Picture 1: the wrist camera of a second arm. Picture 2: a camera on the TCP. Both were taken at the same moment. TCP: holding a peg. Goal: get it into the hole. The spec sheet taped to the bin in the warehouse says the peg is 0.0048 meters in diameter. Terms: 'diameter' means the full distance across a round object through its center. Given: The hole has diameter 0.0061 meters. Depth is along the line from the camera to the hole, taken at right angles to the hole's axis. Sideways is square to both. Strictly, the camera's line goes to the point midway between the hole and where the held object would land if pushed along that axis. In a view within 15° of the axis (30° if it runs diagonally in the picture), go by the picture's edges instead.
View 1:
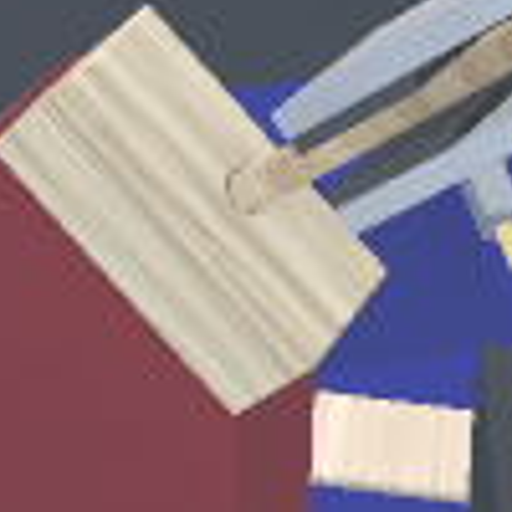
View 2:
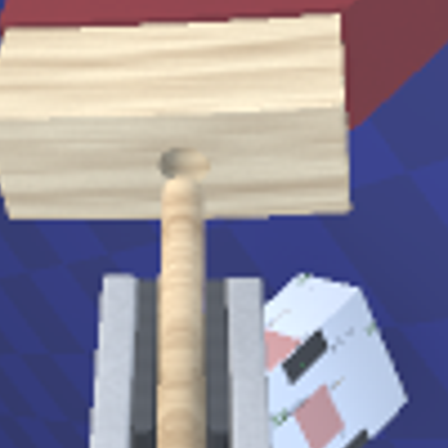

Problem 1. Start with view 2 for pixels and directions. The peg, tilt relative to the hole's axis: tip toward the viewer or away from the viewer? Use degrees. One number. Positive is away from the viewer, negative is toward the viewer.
2

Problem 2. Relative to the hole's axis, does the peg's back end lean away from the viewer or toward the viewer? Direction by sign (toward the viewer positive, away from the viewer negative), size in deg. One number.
2

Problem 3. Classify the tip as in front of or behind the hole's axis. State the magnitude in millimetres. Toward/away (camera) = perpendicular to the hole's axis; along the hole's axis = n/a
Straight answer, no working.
behind, 2 mm

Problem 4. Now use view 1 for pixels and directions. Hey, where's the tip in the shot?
(246, 192)

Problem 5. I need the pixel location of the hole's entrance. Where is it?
(247, 191)

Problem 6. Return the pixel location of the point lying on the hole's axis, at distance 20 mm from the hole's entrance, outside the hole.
(350, 118)

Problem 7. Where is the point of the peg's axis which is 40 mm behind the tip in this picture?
(488, 58)

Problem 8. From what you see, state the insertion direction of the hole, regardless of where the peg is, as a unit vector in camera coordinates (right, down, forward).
[-0.57, 0.48, 0.67]

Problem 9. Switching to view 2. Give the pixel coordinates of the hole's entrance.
(184, 166)

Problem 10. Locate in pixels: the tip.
(182, 191)

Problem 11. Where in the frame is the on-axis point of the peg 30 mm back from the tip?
(181, 390)

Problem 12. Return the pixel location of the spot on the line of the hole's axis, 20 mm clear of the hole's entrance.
(168, 292)

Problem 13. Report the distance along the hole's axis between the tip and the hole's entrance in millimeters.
2 mm

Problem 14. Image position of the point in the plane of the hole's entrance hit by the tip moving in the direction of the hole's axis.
(184, 179)

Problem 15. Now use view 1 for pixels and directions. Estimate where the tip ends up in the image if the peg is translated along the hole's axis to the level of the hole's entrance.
(236, 199)
